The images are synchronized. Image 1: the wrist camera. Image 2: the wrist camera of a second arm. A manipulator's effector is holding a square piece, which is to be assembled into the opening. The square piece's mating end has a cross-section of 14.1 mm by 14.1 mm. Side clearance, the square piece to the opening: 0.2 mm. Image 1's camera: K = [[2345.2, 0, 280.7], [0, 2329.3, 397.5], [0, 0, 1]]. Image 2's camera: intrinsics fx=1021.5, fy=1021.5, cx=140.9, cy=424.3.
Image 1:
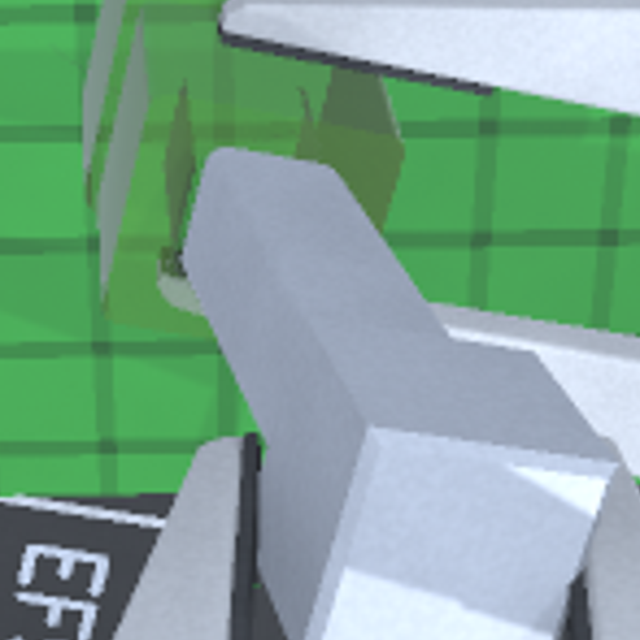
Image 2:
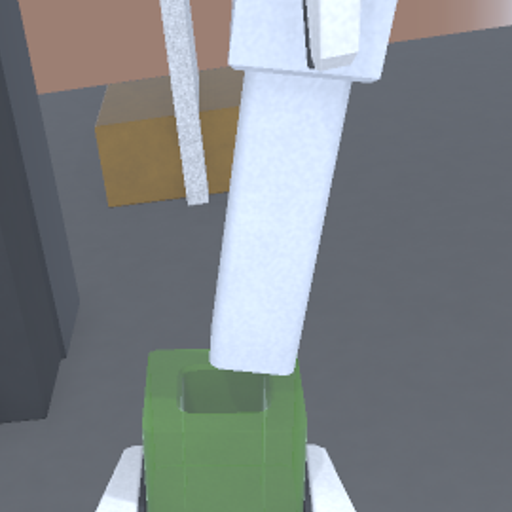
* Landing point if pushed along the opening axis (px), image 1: (254, 188)
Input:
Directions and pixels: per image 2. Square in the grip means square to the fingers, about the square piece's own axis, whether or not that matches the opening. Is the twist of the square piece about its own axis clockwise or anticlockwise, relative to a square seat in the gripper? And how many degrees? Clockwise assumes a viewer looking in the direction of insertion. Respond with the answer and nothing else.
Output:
17 degrees clockwise
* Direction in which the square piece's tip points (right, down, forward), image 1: [-0.21, -0.42, 0.88]
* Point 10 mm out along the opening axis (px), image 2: (222, 337)
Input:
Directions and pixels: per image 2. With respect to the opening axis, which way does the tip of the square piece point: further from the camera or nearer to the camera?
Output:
Further
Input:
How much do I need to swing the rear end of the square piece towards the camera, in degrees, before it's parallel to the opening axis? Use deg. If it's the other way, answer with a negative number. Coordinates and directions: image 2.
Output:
-6
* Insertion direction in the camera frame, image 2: [0.05, 0.83, 0.56]
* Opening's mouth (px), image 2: (223, 387)
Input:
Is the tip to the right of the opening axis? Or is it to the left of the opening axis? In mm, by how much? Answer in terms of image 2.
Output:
4.9 mm right
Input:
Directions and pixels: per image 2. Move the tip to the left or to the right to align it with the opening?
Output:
Left
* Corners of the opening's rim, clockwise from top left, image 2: (182, 366), (263, 365), (267, 409), (180, 411)
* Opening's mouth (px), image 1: (251, 231)
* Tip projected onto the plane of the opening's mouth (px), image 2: (251, 384)
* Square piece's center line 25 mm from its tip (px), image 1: (315, 317)
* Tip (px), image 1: (260, 220)
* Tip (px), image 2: (251, 347)
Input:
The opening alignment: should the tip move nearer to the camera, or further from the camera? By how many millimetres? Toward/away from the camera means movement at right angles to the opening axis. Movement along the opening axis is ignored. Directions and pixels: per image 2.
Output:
1.0 mm nearer
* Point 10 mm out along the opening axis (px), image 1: (259, 275)
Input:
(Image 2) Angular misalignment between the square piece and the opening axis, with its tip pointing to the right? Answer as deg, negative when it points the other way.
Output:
-7
